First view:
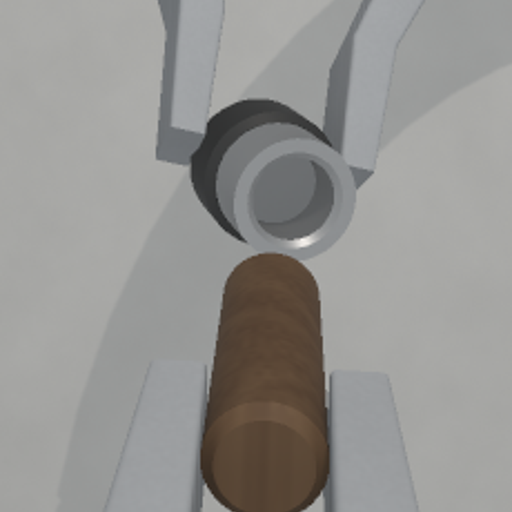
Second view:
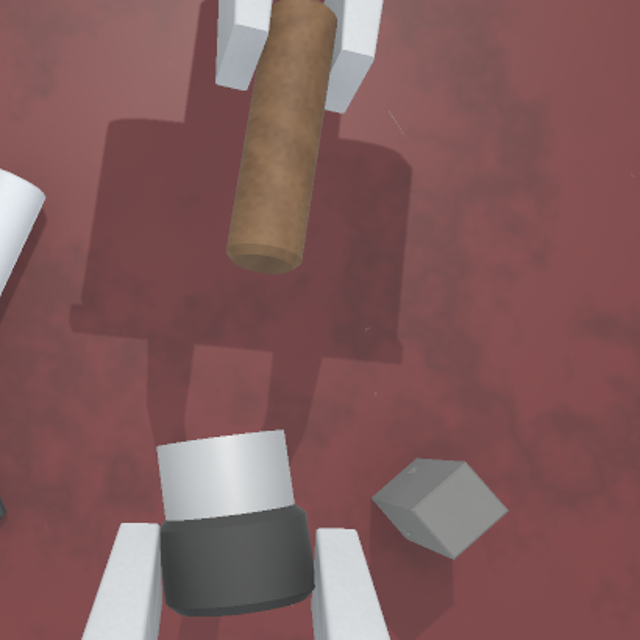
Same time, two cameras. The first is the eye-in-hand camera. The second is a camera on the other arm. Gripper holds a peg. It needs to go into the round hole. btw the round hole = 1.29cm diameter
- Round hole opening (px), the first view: (295, 200)
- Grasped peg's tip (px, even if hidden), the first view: (271, 295)
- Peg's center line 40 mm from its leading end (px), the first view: (265, 442)
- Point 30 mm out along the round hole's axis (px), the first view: (366, 265)
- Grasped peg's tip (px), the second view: (262, 264)
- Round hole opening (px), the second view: (220, 438)
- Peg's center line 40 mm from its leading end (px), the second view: (298, 40)
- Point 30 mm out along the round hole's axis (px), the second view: (194, 244)
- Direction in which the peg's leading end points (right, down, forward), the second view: [-0.17, 0.97, -0.20]
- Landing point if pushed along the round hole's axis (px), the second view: (286, 431)
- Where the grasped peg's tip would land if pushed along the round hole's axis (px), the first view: (219, 232)
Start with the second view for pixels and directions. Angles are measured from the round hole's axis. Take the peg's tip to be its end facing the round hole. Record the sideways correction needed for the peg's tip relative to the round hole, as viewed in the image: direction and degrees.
Right, 17°
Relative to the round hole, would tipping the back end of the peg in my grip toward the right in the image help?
No
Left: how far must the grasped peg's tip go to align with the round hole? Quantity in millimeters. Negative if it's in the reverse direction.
10
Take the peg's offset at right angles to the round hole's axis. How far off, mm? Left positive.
-10 mm
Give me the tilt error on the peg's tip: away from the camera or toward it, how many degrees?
Toward the camera, 5°
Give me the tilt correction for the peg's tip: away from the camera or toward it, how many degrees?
Away from the camera, 5°
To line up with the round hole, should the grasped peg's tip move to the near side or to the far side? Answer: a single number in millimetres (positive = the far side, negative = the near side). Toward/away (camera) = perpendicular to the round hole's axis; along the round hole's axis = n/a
-7
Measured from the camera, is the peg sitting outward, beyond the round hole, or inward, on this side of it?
Outward
